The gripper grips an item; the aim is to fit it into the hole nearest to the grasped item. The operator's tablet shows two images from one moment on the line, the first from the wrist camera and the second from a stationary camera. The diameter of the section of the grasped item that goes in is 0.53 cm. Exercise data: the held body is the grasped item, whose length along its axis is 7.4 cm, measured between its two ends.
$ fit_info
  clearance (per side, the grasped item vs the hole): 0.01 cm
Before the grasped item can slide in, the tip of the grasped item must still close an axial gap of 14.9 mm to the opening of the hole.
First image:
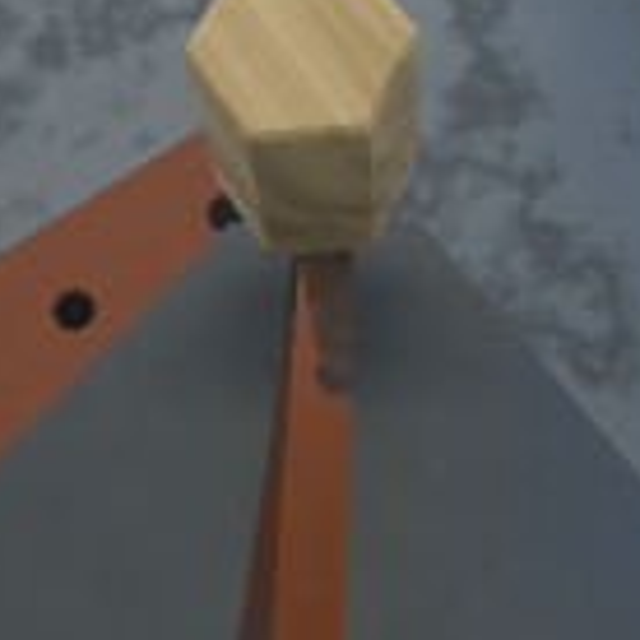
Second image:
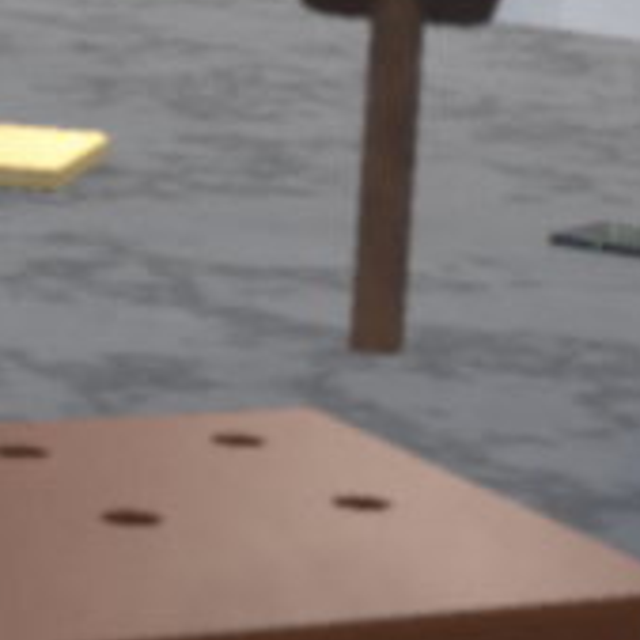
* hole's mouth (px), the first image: (339, 375)
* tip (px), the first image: (339, 354)
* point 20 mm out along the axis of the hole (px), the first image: (335, 338)
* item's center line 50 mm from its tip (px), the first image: (317, 179)
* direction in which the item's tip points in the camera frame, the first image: [0.03, 0.44, 0.90]
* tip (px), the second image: (375, 351)
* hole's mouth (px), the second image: (361, 503)
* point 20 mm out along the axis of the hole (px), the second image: (377, 297)
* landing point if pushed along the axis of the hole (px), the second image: (364, 504)
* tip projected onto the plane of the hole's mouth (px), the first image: (341, 380)
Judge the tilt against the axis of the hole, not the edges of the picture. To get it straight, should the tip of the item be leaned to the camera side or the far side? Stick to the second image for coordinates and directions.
Lean it 4° to the far side.
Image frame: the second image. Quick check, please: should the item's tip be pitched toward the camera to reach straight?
No
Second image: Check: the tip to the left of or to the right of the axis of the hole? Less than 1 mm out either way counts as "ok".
ok
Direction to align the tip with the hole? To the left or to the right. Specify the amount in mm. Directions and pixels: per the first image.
left, 0.3 mm
